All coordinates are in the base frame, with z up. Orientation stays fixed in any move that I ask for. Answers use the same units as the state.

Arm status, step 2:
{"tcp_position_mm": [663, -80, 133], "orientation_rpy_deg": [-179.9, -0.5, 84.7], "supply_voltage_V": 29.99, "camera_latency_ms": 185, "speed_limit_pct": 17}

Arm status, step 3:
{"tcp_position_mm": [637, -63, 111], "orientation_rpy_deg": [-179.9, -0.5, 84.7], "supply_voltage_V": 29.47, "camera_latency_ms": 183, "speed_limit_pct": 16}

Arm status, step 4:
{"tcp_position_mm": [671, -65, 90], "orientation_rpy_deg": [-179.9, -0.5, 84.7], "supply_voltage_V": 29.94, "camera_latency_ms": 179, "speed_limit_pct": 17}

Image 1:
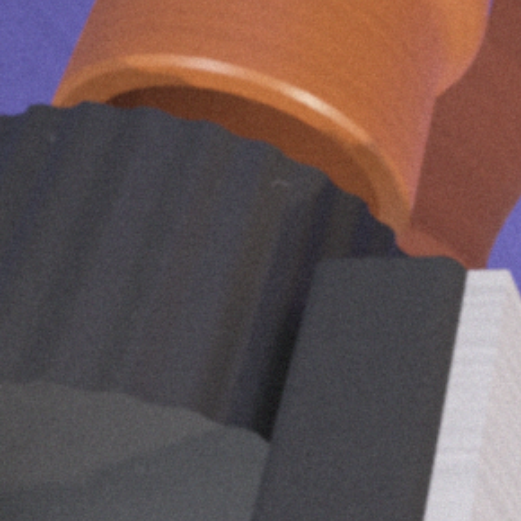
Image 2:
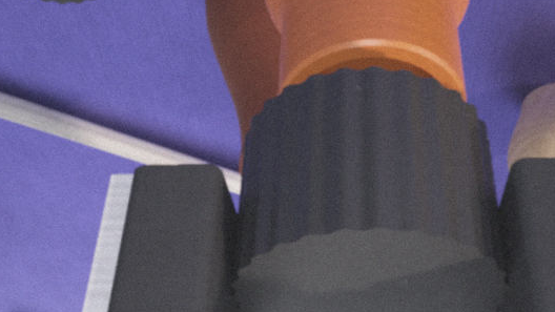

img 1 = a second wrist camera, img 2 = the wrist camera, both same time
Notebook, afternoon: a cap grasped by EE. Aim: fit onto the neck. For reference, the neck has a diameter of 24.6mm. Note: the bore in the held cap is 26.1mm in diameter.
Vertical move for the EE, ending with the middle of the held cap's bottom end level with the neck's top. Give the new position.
[671, -65, 83]

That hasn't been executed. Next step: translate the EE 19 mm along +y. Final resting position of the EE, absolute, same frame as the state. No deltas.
[671, -46, 90]

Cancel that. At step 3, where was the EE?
[637, -63, 111]
